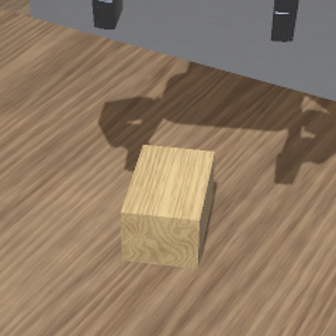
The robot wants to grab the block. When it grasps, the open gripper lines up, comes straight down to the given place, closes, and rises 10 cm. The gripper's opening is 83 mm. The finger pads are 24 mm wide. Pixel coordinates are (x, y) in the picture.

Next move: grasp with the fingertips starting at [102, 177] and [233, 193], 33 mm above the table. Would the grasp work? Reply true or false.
true
